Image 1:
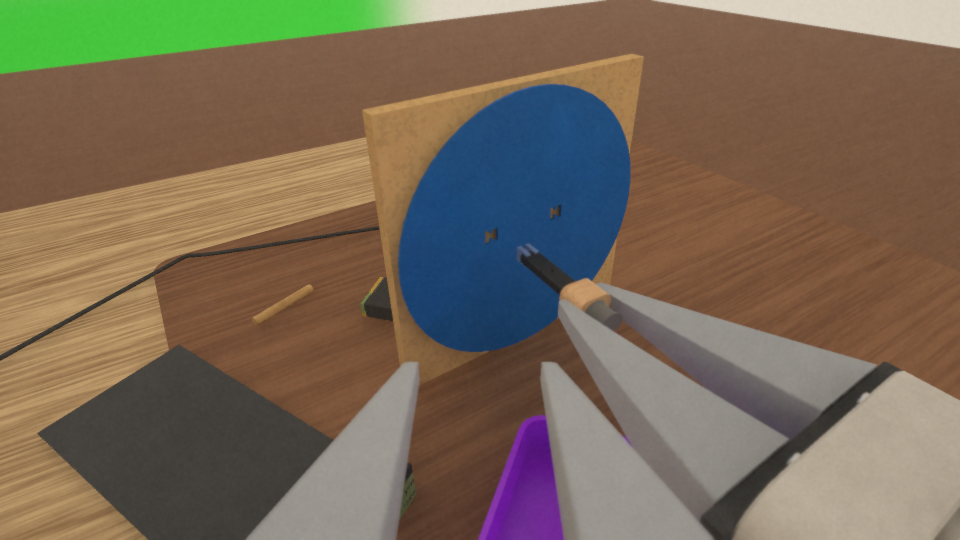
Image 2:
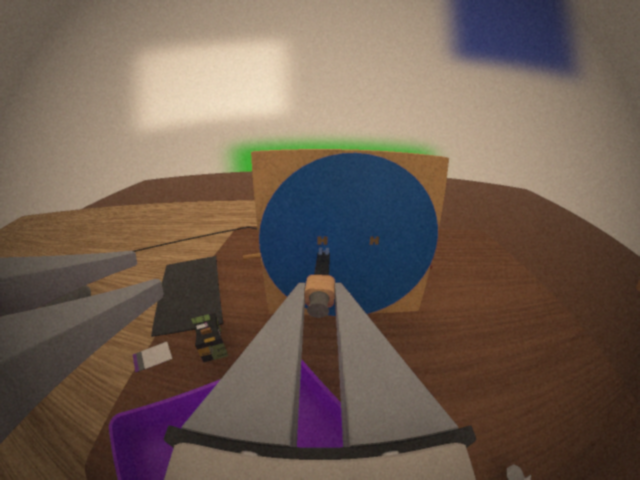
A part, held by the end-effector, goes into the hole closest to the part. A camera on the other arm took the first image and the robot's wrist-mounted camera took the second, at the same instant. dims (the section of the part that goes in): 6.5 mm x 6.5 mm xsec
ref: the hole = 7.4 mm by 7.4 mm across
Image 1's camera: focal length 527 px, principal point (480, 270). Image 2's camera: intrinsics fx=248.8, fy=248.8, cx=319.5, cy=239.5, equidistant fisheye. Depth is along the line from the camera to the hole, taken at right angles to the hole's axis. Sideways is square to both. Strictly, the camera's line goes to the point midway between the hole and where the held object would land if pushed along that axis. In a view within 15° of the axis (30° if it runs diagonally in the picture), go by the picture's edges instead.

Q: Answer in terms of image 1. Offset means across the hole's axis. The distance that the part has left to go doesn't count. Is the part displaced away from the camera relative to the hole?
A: No
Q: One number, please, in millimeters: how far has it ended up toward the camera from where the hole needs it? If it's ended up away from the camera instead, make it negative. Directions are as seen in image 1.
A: +1.5 mm
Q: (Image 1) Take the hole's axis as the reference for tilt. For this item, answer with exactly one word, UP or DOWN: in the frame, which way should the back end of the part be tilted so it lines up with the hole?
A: UP
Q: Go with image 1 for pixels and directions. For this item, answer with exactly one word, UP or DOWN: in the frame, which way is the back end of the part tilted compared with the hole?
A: DOWN
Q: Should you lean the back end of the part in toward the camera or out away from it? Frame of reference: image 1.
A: away
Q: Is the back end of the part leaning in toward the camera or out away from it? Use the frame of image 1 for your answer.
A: toward
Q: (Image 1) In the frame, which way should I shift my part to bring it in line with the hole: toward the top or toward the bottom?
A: bottom
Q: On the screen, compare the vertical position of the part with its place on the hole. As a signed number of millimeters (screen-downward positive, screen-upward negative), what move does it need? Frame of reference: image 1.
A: +2.6 mm
